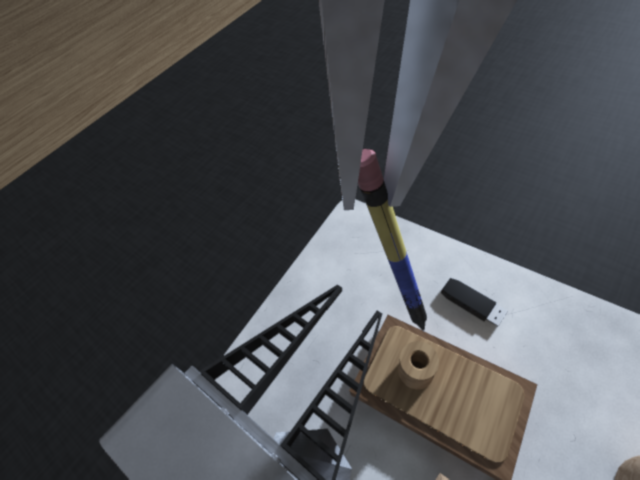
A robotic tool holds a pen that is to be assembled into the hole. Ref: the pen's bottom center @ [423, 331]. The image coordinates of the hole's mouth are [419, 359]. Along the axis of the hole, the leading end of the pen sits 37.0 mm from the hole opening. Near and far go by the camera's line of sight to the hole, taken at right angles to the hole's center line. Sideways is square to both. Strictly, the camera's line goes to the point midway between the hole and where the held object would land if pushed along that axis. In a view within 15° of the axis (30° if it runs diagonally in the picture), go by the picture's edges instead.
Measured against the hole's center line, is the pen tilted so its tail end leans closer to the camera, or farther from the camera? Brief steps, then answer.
Bottom at [423, 331]
50 mm back along its center line: [404, 277]
If it were straight, that would be at [435, 288]
The difference has a component of 3.4 px farther from the camera
At about 2.19 px/mm, that's 3.4 / 2.19 = 1.6 mm
Its tail end leans asin(1.6 / 50) = 2° that way, so its bottom points closer to the camera
Answer: farther
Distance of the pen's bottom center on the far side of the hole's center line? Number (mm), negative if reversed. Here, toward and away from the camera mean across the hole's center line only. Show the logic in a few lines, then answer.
Bottom at [423, 331], hole at [419, 359]
Gap along the axis ≈ 37.0 mm
Pushed straight in, it lands at [418, 352]
Its miss has a component of 6.6 px farther from the camera
Scale that way ≈ 1.66 px/mm
Offset = 6.6 / 1.66 = 4.0 mm
Answer: +4.0
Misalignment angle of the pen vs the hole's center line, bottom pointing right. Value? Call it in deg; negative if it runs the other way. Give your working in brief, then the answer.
Bottom at [423, 331]
50 mm back along its center line: [404, 277]
If it were straight, that would be at [435, 288]
The difference has a component of 32.7 px left
At about 2.56 px/mm, that's 32.7 / 2.56 = 12.8 mm
Its tail end leans asin(12.8 / 50) = 15° that way, so its bottom points right
Answer: +15
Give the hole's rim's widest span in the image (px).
18
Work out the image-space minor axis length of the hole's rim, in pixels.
16
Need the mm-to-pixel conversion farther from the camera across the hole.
1.7
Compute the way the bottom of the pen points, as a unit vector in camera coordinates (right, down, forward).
[0.36, 0.62, 0.70]
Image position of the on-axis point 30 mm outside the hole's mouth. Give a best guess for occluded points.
[424, 343]
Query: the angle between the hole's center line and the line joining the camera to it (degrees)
16
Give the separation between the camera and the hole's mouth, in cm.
23.3 cm
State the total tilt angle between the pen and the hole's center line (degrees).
15
